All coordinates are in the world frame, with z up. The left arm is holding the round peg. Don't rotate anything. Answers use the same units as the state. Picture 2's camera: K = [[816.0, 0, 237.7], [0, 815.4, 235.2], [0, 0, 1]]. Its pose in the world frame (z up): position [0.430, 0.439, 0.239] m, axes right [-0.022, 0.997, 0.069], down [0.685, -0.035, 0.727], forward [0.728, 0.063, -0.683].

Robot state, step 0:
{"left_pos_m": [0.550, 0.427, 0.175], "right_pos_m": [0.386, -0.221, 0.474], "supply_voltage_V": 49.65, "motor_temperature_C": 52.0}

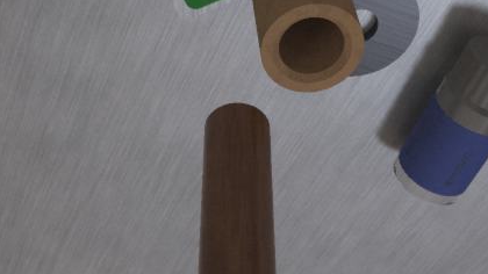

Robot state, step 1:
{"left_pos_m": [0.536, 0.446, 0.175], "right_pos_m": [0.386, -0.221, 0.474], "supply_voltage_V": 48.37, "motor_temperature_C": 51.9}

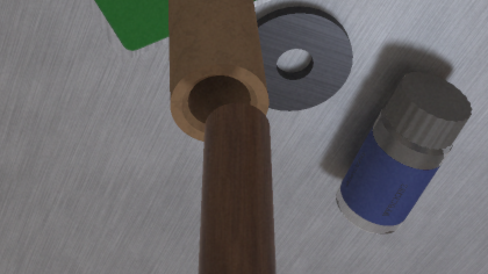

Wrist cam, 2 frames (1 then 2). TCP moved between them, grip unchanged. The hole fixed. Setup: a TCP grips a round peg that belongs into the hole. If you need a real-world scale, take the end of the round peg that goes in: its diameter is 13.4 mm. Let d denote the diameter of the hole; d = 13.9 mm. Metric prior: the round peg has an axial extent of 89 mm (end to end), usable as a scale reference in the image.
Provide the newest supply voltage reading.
48.37 V

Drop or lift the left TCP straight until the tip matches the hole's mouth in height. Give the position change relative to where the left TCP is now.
[0.000, 0.000, -0.012]

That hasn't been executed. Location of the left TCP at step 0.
[0.550, 0.427, 0.175]

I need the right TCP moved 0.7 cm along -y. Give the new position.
[0.386, -0.228, 0.474]
